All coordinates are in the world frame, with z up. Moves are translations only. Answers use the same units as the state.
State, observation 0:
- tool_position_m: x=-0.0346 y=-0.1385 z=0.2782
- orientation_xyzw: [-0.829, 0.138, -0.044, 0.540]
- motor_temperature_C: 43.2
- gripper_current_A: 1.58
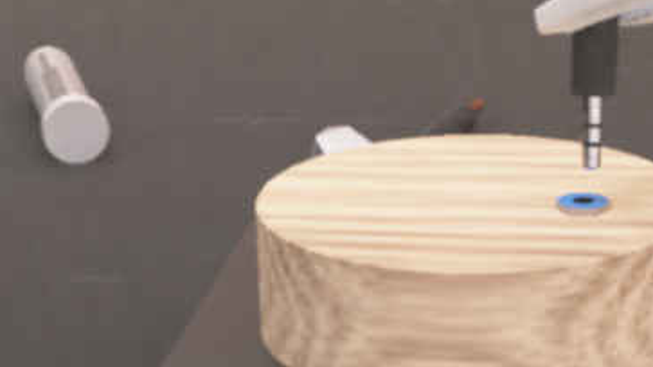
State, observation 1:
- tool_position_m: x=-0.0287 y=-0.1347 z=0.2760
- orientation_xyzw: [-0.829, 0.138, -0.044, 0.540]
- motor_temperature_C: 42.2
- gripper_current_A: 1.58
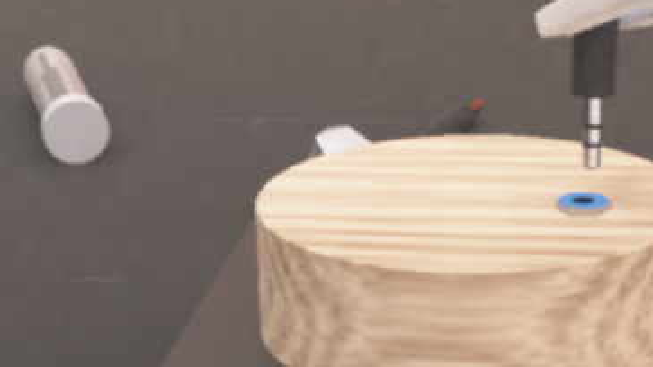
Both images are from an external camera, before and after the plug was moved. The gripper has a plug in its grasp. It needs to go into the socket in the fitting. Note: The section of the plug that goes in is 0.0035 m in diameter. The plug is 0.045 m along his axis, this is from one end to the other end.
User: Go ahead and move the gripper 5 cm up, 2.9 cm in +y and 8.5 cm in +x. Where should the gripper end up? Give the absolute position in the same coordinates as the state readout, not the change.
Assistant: x=0.0563 y=-0.1057 z=0.3260

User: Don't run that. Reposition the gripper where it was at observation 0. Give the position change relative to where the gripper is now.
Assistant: x=-0.0059 y=-0.0038 z=0.0022
